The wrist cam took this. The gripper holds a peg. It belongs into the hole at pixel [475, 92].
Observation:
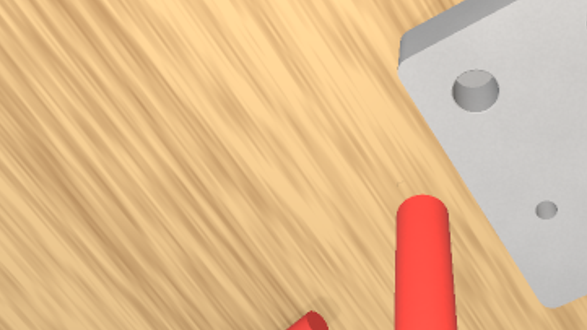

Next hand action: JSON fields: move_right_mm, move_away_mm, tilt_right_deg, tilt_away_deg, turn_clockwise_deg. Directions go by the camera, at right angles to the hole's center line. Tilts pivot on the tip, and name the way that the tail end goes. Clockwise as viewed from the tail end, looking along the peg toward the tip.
{"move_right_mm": 11.1, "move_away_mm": 6.0, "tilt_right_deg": -1, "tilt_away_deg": 0, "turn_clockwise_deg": 0}
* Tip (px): (422, 217)
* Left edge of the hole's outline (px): (452, 93)
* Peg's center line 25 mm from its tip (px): (425, 315)
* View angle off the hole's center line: 24 deg
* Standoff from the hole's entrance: 61.2 mm
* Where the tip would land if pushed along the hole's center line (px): (424, 69)
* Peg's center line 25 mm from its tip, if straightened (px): (420, 315)
